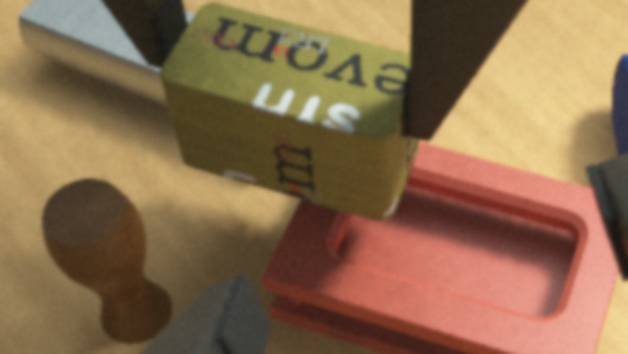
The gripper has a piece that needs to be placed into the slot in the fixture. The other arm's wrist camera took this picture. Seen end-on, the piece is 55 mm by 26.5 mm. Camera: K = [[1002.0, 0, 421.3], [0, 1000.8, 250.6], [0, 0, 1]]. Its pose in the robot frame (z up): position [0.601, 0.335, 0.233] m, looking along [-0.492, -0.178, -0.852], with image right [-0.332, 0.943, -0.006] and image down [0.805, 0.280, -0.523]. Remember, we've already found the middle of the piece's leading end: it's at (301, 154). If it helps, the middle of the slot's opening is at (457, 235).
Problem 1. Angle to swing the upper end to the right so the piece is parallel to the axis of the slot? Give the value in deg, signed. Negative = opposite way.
-3

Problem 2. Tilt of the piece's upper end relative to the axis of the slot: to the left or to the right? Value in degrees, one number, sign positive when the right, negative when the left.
3

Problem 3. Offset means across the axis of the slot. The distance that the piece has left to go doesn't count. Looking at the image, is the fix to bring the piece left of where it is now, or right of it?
The fix is to bring it right.

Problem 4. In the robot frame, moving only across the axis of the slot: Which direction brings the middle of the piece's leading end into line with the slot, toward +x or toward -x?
+x

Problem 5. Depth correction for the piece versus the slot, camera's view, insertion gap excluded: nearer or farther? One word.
nearer

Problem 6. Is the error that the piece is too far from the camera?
Yes

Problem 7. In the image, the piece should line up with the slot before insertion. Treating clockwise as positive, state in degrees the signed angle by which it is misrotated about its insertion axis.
-2°

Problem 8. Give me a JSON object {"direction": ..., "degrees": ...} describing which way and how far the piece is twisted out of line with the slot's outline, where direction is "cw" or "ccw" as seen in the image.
{"direction": "ccw", "degrees": 2}

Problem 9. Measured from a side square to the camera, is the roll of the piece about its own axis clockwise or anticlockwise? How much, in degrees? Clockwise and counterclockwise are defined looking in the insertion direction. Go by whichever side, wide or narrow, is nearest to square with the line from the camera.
clockwise, 26°

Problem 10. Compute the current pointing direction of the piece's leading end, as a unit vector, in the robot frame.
[0.04, -0.04, -1.00]

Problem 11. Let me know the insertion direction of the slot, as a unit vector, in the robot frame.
[0.00, 0.00, -1.00]

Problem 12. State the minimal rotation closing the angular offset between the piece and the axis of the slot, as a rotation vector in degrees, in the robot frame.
[2, 2, 0]

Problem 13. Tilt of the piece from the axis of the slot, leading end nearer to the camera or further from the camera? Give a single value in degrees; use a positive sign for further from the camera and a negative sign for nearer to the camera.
-1

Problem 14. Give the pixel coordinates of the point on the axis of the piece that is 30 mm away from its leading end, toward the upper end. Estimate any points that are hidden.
(293, 71)

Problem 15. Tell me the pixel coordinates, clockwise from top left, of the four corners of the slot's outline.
(370, 160), (585, 221), (554, 319), (327, 250)

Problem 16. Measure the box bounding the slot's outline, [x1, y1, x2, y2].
[327, 160, 585, 319]

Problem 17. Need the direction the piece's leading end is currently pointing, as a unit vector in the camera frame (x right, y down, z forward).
[-0.04, 0.54, 0.84]

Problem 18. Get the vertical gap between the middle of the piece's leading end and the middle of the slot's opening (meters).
0.0102 m

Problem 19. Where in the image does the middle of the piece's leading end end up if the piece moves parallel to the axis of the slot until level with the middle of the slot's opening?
(305, 178)
